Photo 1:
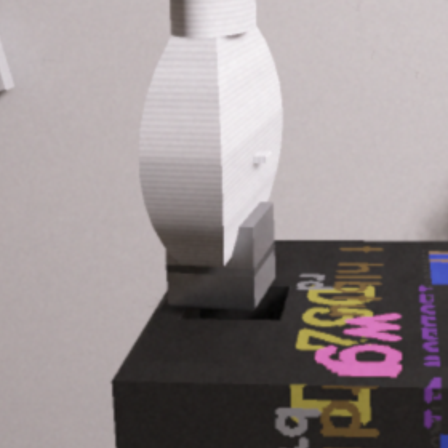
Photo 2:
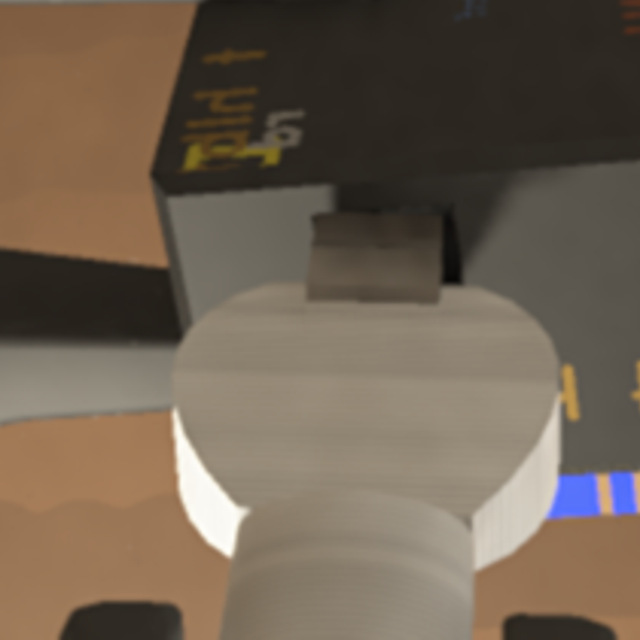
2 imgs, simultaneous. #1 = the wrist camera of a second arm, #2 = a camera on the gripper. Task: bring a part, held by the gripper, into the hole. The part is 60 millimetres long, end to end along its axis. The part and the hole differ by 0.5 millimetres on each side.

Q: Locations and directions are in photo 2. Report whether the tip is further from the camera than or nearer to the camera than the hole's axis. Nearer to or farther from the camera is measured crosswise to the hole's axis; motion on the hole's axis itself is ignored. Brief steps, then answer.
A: Photo 2: tip at (381, 262), hole at (391, 268)
Photo 1: tip at (223, 293), hole at (237, 300)
Let g be the gap along the axis, d the offset away from photo 2's camera, and s the offset to the right in photo 2
s ≈ -0.7 mm
In photo 2 it looks -0.4 mm out along the axis: 0.59 g + 0.8 d = -0.4
In photo 1 it looks 0.8 mm out along the axis: 0.94 g - 0.13 d + 0.33 s = 0.8
Solving: g = 0.9 mm, d = -1.2 mm
=> nearer
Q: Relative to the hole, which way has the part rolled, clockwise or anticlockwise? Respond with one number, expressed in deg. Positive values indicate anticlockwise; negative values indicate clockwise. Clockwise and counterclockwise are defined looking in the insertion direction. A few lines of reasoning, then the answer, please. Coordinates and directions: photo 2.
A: Across its tip, its midline runs from (322, 260) to (440, 263)
Matched to the hole, that would run from (322, 266) to (440, 258)
So it's rolled about 6° clockwise
=> -6
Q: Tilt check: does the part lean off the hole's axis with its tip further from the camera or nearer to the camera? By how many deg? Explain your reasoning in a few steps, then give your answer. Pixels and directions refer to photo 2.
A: Tip at (381, 262)
30 mm back along its center line: (349, 589)
If it were straight, that would be at (353, 586)
The difference has a component of 3.5 px further from the camera
At about 13.55 px/mm, that's 3.5 / 13.55 = 0.3 mm
Its back end leans asin(0.3 / 30) = 1° that way, so its tip points nearer to the camera
=> nearer, 1 degree
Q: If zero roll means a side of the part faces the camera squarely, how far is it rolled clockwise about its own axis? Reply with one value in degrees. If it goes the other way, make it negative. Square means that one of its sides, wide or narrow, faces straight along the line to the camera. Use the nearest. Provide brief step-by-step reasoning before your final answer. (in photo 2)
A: Across its tip, its midline runs from (322, 260) to (440, 263)
Square to the camera, that would run from (322, 255) to (440, 268)
So it's rolled about 6° anticlockwise
=> -6
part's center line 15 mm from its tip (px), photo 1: (218, 145)
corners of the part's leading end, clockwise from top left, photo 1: (195, 276), (272, 281), (253, 311), (170, 305)
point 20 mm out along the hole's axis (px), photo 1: (230, 103)
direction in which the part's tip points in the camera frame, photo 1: [0.02, 0.98, 0.21]
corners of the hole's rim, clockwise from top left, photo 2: (313, 216), (451, 206), (467, 319), (333, 328)
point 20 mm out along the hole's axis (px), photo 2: (375, 467)
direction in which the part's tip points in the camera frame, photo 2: [0.09, -0.41, 0.91]
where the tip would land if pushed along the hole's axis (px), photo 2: (381, 253)
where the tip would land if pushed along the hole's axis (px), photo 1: (223, 302)
